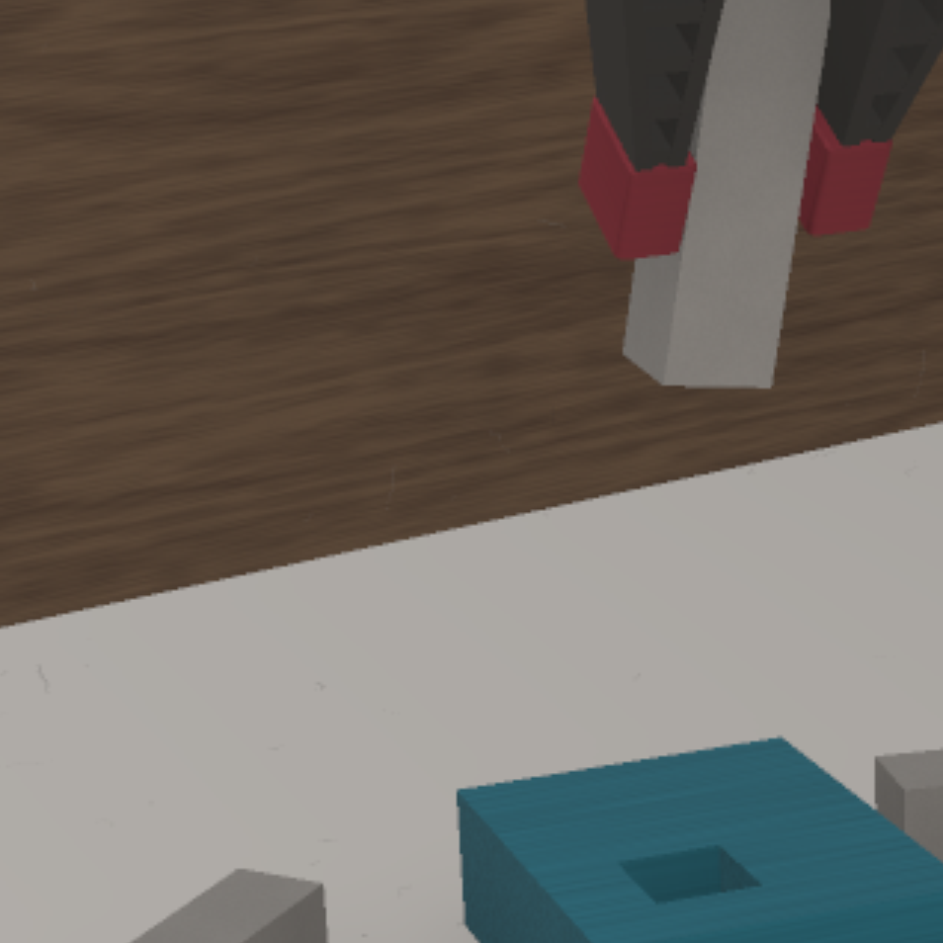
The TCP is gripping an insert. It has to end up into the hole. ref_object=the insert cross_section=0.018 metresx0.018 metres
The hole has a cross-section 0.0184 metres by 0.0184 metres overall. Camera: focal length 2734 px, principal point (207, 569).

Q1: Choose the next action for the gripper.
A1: Swing the insert's upper end 10° to the left, pivoting on its leading end. Move the insert 4.0 mm to the left and 3.5 mm toward the viewer. Then guide it straight in.
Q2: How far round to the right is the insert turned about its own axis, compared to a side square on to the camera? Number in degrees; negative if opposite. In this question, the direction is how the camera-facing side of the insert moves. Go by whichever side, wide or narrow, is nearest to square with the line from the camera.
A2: 24
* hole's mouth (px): (688, 873)
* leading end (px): (695, 370)
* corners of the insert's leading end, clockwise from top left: (622, 353), (726, 356), (771, 388), (663, 385)
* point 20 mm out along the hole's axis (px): (684, 761)
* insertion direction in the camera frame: [0.08, 0.95, 0.29]
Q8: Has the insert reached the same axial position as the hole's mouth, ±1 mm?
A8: no
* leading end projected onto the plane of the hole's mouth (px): (712, 865)
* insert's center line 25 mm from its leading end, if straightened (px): (690, 214)
